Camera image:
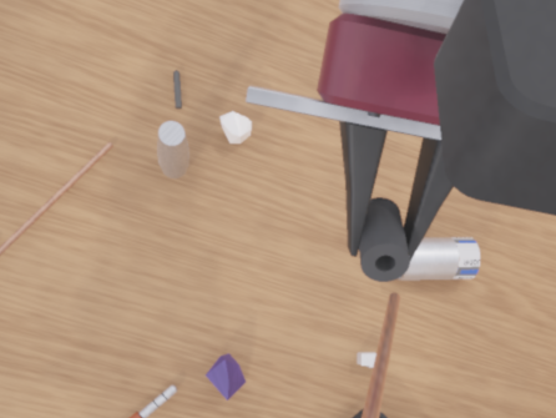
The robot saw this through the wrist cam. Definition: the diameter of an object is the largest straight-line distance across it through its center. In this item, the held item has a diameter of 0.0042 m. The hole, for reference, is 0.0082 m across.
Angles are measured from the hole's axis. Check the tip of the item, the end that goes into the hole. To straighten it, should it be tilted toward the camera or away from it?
Toward the camera
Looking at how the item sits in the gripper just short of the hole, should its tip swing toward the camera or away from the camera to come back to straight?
Its tip should swing 19° toward the camera.
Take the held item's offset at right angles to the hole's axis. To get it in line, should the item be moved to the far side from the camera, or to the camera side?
To the far side from the camera, 5 mm.
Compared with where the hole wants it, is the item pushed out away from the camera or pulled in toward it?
Pulled in
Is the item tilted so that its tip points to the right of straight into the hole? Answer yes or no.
yes
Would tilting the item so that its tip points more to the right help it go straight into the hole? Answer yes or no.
no
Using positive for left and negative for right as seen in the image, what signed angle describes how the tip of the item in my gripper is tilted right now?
-9°
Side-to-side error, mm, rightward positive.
2 mm
